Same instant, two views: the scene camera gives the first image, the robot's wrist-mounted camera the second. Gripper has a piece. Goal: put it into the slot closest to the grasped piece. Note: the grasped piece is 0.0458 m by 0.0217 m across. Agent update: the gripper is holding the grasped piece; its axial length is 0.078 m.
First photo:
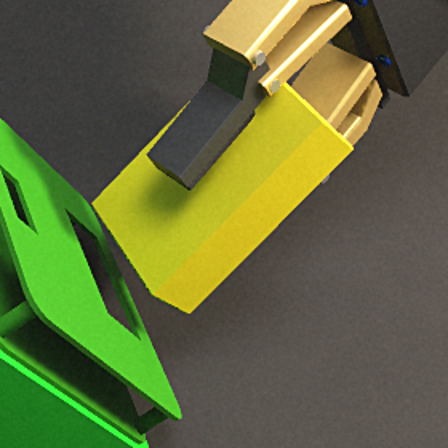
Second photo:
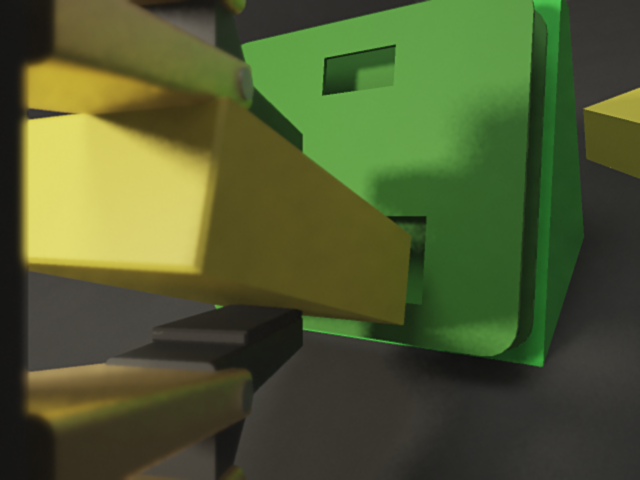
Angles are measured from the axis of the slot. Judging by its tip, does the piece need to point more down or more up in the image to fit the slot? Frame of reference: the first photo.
up
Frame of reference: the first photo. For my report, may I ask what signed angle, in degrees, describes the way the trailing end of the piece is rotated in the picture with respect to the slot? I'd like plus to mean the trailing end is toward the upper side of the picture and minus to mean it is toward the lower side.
+11°
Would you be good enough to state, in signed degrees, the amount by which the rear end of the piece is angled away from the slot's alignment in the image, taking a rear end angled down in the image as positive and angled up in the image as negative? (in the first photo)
-11°
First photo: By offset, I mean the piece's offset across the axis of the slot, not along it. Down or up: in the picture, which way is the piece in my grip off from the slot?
down
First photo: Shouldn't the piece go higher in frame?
Yes
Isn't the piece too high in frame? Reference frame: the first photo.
No
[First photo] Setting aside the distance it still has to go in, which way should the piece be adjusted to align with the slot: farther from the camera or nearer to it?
Nearer
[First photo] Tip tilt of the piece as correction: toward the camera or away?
As correction, the tip should be tilted 3° toward the camera.
